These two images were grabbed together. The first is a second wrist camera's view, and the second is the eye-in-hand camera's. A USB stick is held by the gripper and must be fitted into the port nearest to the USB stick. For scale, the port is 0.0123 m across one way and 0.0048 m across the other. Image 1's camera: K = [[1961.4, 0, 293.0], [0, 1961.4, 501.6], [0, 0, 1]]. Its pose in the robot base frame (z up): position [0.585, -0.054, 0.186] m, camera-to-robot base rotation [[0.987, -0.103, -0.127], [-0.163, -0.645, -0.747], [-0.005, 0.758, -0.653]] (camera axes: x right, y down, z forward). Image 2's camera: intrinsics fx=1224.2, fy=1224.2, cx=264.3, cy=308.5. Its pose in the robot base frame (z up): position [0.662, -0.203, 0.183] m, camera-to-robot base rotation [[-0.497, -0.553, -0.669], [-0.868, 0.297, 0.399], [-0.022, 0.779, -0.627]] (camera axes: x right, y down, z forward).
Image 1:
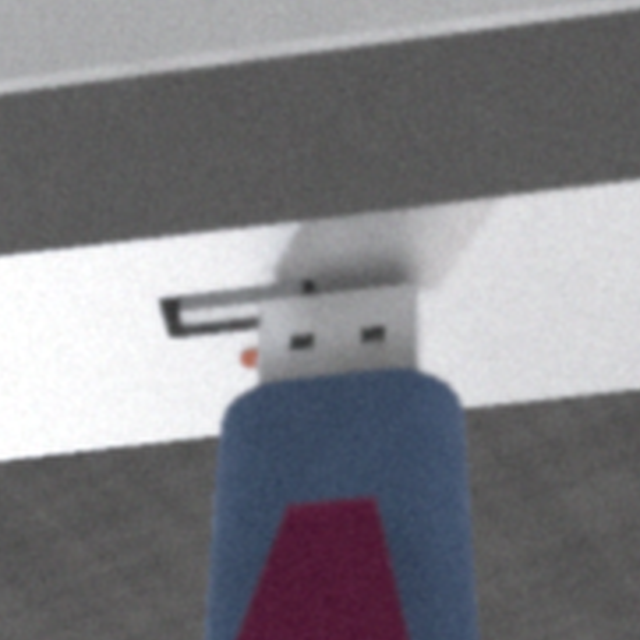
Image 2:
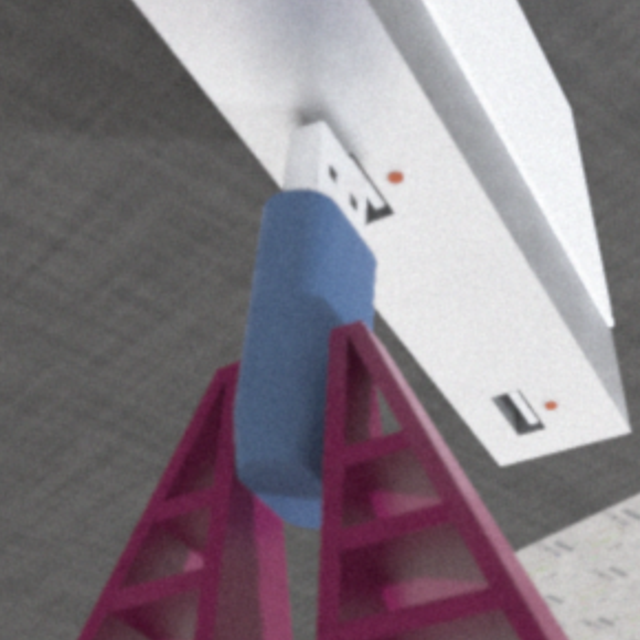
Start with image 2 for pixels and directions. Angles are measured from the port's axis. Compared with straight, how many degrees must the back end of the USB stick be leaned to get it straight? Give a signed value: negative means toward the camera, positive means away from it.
-2°

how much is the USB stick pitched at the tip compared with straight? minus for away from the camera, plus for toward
+2°

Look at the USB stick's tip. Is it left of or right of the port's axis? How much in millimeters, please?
3 mm left

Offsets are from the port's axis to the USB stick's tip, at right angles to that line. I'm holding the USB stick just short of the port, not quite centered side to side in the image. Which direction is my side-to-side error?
Leftward.

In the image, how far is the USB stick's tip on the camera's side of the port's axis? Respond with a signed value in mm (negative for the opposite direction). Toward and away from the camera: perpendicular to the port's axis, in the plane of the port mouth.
7

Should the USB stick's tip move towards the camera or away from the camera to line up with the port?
away

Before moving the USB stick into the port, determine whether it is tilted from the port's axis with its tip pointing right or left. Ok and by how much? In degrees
5° right
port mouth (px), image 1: [239, 310]
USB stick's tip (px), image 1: [341, 313]
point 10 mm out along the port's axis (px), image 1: [236, 403]
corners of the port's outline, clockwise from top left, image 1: [155, 297], [313, 278], [322, 323], [168, 340]
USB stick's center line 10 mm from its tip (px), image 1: [341, 399]
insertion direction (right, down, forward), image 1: [0.01, -0.76, 0.65]
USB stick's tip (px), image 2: [329, 157]
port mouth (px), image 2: [357, 190]
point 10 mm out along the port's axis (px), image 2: [359, 251]
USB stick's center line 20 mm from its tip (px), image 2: [315, 291]
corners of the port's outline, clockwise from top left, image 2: [317, 166], [352, 152], [396, 214], [362, 226]
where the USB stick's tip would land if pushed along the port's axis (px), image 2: [329, 148]
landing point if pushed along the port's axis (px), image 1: [341, 300]

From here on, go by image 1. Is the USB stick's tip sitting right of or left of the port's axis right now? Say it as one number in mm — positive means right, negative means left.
8

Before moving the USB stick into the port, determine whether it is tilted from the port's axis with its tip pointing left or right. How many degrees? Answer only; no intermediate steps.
1° right
